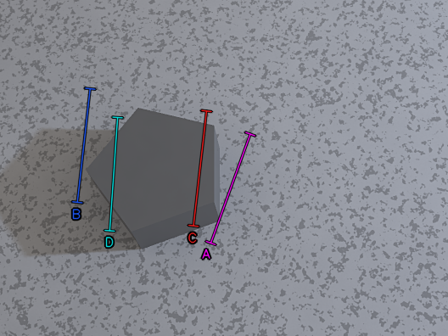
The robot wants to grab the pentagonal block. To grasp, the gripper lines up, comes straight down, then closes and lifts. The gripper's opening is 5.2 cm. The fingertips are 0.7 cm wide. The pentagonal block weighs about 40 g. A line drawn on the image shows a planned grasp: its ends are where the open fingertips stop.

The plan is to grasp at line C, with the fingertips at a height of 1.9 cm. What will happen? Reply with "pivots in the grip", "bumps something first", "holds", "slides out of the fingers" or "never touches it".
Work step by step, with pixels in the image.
Open fingertips: [193, 225] and [206, 111]
Way in: clear.
The fingers overlap it by 0.3 cm from their tips.
Width at the pads: 3.9 cm
Once gripped, the pads press on it about 20° from head-on.
Weight: about 40 g
Center of mass: [161, 176], 1.8 cm horizontally from the middle of where it's gripped
The pads can hold that.
Answer: holds
